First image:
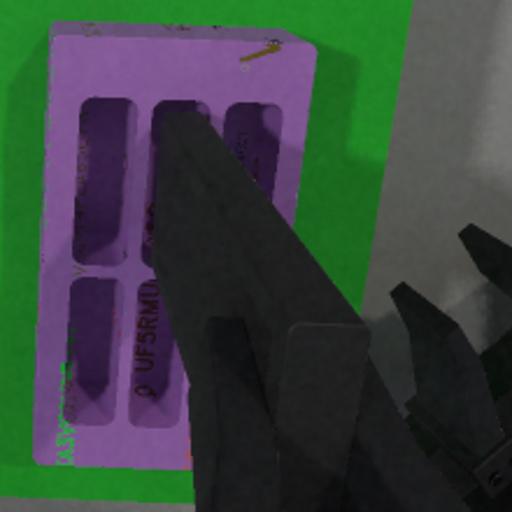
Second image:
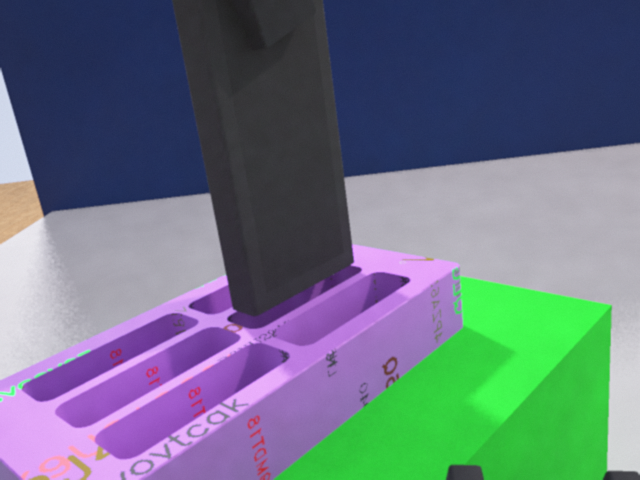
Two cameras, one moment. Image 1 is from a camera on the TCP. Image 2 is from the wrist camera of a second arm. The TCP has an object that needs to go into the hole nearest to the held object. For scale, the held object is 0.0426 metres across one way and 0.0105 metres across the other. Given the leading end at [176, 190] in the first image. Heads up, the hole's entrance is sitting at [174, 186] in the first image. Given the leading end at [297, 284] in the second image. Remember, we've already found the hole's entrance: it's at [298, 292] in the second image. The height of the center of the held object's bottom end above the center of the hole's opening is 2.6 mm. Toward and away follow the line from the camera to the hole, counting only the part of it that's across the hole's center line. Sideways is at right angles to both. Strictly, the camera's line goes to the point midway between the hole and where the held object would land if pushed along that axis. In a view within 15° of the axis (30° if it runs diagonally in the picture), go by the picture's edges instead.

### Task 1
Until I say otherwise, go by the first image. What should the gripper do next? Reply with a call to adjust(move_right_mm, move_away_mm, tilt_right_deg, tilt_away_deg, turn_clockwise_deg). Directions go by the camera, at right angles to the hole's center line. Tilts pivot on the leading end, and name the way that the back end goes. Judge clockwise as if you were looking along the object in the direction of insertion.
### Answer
adjust(0.0, 0.0, 0, 0, 0)
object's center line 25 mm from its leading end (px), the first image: [199, 237]
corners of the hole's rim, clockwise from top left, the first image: [153, 99], [212, 101], [194, 269], [139, 267]
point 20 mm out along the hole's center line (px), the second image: [288, 228]
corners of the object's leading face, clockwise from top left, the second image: [230, 309], [331, 257], [356, 262], [255, 317]
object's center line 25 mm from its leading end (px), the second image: [284, 203]
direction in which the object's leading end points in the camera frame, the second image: [0.13, 0.93, 0.33]
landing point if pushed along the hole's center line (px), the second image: [298, 292]
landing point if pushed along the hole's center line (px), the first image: [174, 186]
